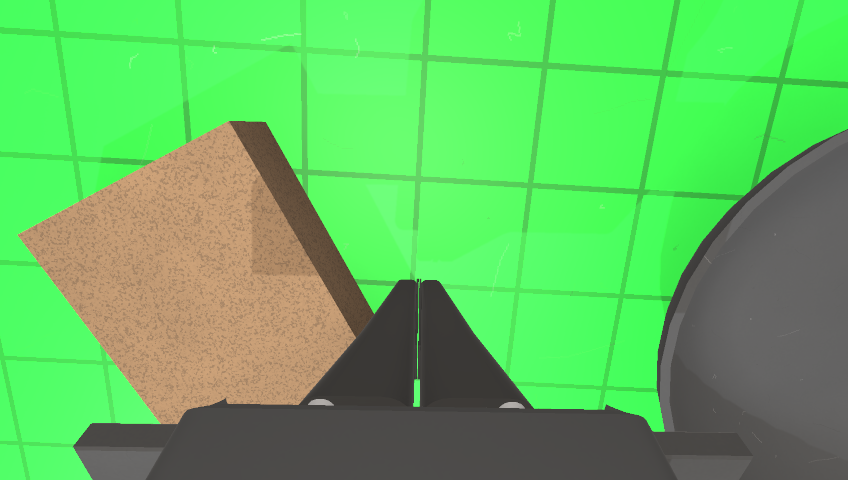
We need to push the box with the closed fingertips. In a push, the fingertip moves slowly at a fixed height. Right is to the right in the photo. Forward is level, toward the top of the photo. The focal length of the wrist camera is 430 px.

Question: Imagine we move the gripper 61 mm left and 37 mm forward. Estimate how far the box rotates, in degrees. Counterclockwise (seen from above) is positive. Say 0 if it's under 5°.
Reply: 24
